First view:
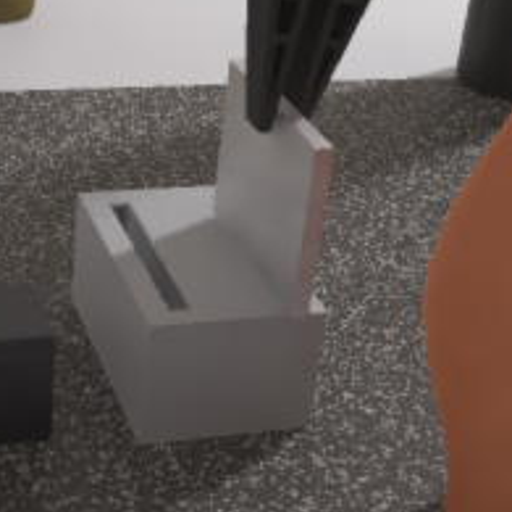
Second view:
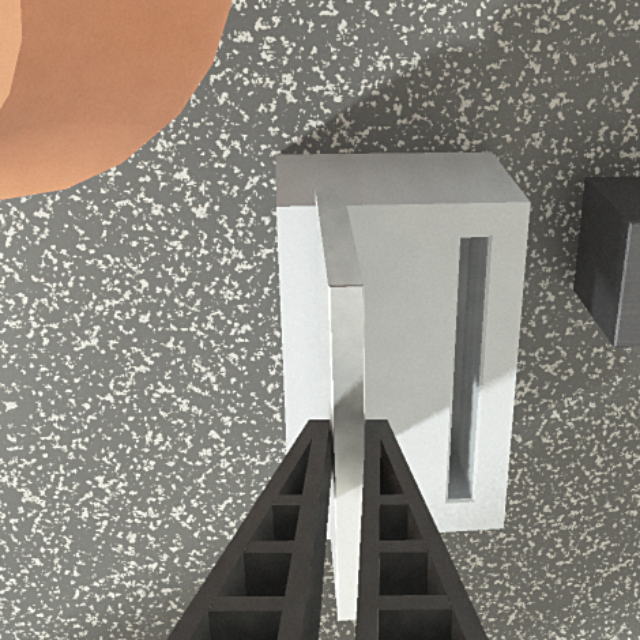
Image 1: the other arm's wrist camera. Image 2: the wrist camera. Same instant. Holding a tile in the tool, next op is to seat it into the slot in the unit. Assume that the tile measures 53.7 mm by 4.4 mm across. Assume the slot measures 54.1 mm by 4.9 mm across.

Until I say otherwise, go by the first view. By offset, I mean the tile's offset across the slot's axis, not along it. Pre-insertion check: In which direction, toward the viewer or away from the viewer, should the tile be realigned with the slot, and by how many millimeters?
Away from the viewer, 0.7 mm
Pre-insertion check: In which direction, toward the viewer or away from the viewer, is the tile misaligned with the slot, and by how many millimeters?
Toward the viewer, 0.7 mm
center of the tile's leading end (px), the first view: (257, 261)
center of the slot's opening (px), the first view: (148, 252)
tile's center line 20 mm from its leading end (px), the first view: (267, 185)
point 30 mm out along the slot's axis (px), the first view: (158, 136)
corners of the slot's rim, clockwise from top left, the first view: (110, 203), (128, 202), (191, 308), (170, 309)
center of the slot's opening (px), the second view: (467, 378)
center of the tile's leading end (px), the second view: (332, 336)
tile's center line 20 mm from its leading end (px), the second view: (340, 392)
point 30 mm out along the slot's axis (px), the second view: (502, 470)
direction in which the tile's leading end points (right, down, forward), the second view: [-0.13, -0.45, 0.88]
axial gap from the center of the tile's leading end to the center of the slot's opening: 1.1 mm
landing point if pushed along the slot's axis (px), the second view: (332, 333)
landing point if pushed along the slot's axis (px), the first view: (256, 265)
